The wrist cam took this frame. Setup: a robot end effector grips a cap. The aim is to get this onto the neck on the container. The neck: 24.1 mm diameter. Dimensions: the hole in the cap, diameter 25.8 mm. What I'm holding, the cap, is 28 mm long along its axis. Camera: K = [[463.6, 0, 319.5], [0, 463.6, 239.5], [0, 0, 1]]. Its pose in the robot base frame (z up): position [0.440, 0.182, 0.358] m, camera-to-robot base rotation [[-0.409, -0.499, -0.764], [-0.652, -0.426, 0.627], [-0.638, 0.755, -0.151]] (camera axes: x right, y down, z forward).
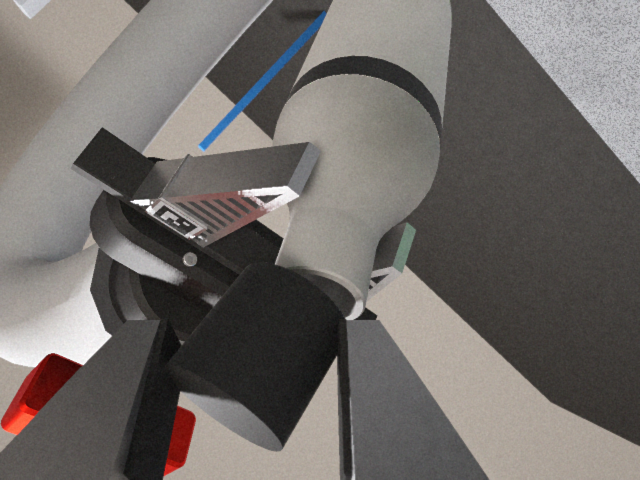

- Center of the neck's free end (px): (315, 298)
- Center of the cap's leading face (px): (294, 305)
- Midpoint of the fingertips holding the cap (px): (258, 337)
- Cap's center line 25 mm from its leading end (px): (229, 398)
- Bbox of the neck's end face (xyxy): [269, 269, 362, 323]
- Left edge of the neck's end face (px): (269, 285)
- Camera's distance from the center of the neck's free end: 11.2 cm
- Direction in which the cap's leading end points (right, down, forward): [0.49, -0.68, 0.55]
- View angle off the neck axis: 59 degrees
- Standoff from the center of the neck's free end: 4.2 mm
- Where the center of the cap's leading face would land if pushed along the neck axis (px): (298, 290)
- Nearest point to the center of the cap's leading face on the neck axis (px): (311, 313)
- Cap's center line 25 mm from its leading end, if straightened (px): (262, 411)

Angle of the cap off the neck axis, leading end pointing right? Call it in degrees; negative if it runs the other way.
+17

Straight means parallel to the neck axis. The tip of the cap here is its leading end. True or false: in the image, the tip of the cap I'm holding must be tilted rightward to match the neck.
False

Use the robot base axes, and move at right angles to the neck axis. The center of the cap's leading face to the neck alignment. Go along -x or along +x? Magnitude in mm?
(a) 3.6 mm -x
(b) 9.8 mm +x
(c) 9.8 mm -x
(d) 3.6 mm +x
a

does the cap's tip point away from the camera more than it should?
no

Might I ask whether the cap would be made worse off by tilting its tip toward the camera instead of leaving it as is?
Yes

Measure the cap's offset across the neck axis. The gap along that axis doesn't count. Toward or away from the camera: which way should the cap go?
Away from the camera

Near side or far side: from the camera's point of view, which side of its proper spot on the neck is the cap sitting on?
Near side

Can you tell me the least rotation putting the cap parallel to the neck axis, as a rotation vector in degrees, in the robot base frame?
[16, -3, -6]

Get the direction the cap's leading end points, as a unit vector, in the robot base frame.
[-0.28, 0.31, -0.91]

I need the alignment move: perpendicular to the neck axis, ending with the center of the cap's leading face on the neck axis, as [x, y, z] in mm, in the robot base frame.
[-3.6, -2.7, -1.1]
